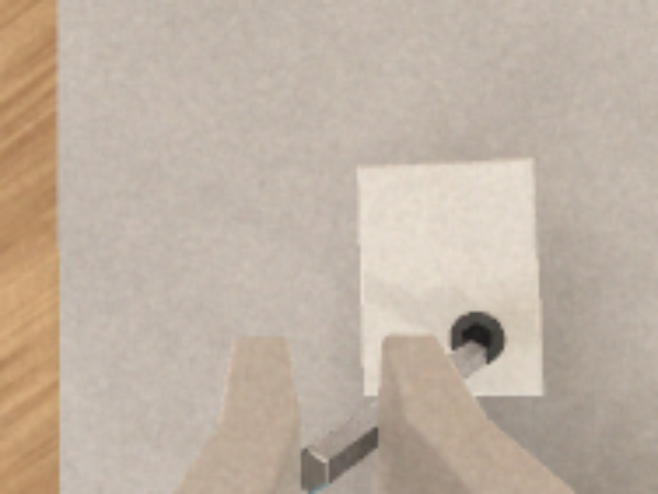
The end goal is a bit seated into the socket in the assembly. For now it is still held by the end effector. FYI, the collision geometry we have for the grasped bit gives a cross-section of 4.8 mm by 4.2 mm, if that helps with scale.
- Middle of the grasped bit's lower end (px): (472, 355)
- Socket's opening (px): (477, 338)
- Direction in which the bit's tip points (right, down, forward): [0.45, -0.06, 0.89]
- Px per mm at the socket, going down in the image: 6.4
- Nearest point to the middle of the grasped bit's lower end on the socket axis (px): (477, 338)
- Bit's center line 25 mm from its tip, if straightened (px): (469, 360)
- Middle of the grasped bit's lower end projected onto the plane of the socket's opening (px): (472, 355)
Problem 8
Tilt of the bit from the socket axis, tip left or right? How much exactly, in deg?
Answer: 12 deg right
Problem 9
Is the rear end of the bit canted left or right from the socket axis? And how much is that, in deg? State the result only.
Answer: 12 deg left
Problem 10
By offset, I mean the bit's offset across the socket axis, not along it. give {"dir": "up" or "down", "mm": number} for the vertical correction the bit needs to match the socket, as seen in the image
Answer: {"dir": "up", "mm": 2.6}
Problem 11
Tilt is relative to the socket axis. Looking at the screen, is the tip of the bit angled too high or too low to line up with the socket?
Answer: Too high
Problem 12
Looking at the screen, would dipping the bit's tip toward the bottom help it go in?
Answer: Yes
